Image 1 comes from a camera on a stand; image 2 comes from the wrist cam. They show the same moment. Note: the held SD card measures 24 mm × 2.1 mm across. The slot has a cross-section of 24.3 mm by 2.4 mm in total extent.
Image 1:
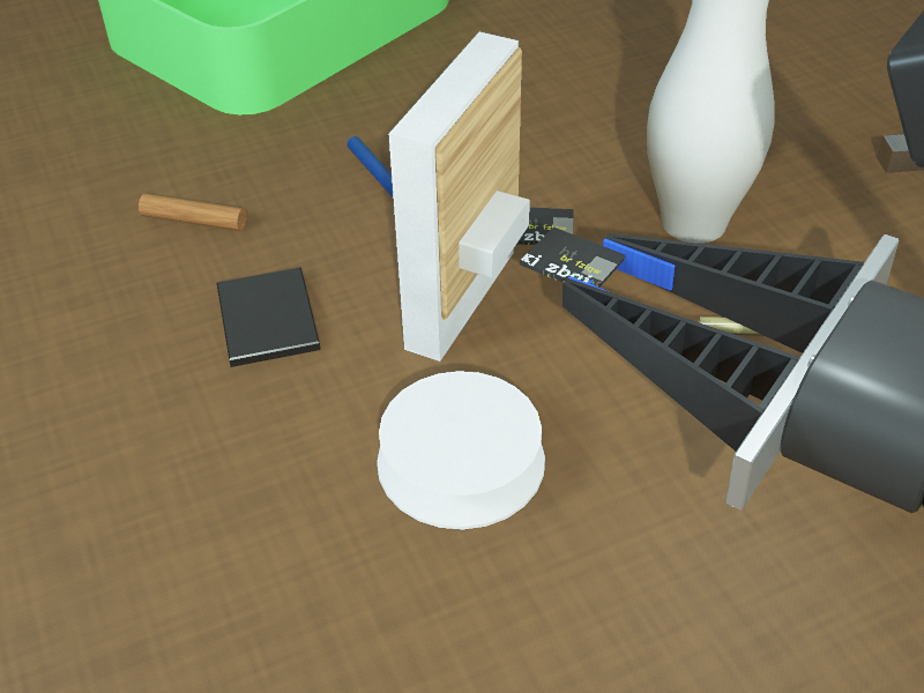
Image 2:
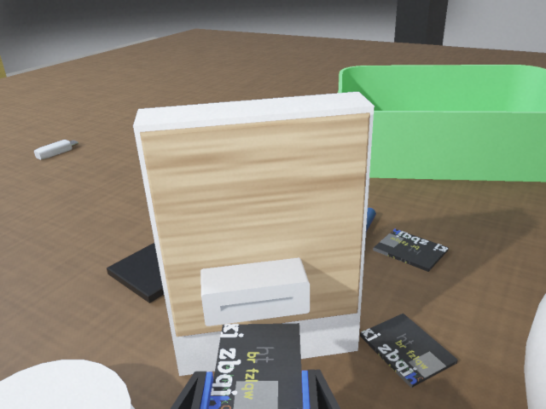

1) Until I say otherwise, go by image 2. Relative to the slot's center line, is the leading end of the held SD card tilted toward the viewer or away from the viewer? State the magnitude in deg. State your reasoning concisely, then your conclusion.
Leading end at (261,325)
30 mm back along its center line: (256,405)
If it were straight, that would be at (275,406)
The difference has a component of 3.6 px toward the viewer
At about 2.6 px/mm, that's 3.6 / 2.6 = 1.4 mm
Its back end leans asin(1.4 / 30) = 3° that way, so its leading end points away from the viewer
Answer: Away, 3°
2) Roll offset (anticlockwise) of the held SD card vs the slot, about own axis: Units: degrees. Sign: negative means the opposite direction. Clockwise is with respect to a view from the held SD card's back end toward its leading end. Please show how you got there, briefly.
Across its leading end, its midline runs from (222,326) to (299,325)
Matched to the slot, that would run from (222,326) to (299,325)
So it's rolled about 0°
Answer: 0
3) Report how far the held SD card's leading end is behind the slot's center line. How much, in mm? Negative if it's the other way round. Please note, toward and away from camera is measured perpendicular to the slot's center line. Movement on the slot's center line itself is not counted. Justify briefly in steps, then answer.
Image 2: leading end at (261,325), slot at (257,304)
Image 1: leading end at (536,245), slot at (511,238)
Let g be the gap along the axis, d the offset away from image 2's camera, and s the offset to the right in image 2
s ≈ 0.0 mm
In image 2 it looks 6.8 mm out along the axis: 0.65 g + 0.76 d = 6.8
In image 1 it looks 10.1 mm out along the axis: 0.95 g + 0.22 d + 0.2 s = 10.1
Solving: g = 10.7 mm, d = -0.2 mm
Answer: -0.2
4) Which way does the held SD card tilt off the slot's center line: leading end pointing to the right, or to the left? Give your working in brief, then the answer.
Leading end at (261,325)
30 mm back along its center line: (256,405)
If it were straight, that would be at (275,406)
The difference has a component of 18.9 px to the left
At about 3.89 px/mm, that's 18.9 / 3.89 = 4.9 mm
Its back end leans asin(4.9 / 30) = 9° that way, so its leading end points to the right
Answer: Right
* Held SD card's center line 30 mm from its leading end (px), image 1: (605,272)
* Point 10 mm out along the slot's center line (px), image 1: (535,245)
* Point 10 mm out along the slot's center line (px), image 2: (260,324)
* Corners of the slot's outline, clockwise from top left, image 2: (219,305), (293,296), (293,302), (220,311)
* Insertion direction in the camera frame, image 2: [-0.15, -0.47, 0.87]
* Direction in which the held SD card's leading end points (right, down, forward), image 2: [0.02, -0.46, 0.89]
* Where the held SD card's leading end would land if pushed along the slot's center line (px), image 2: (257,303)
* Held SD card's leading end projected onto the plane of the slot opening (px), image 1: (511,238)
